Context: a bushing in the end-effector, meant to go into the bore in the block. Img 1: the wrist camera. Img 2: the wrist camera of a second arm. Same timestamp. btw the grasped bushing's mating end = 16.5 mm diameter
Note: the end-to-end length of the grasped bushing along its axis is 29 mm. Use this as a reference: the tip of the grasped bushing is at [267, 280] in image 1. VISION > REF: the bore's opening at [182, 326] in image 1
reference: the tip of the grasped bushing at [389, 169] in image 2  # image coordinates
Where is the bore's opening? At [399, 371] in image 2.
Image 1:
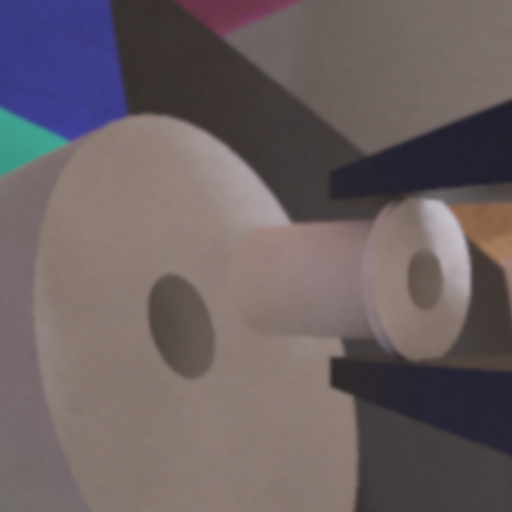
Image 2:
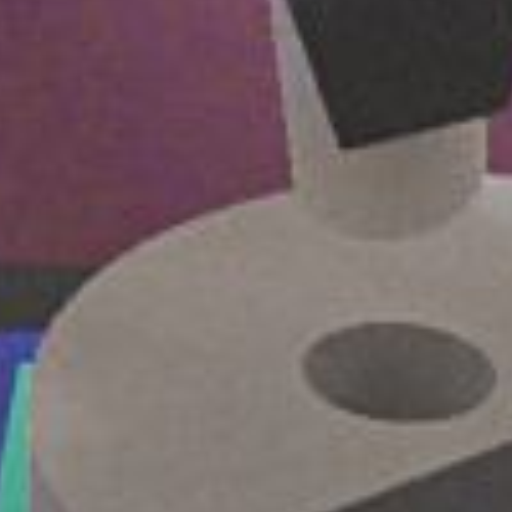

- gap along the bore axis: 18.4 mm

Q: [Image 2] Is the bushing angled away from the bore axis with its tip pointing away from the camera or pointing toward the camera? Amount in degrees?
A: away, 19 deg

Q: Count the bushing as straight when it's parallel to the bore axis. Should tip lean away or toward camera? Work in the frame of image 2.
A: toward
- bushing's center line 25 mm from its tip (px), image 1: [403, 279]

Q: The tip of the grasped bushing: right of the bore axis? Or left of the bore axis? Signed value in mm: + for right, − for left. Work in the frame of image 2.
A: -2.6

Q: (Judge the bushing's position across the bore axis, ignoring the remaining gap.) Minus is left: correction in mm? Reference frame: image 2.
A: 2.6 mm
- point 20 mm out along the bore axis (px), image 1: [287, 293]

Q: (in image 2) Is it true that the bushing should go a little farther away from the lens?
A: No
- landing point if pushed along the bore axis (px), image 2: [371, 359]
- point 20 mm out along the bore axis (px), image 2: [421, 162]
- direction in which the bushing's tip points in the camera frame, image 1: [-0.81, 0.00, 0.59]
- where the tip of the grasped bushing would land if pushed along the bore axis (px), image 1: [172, 311]
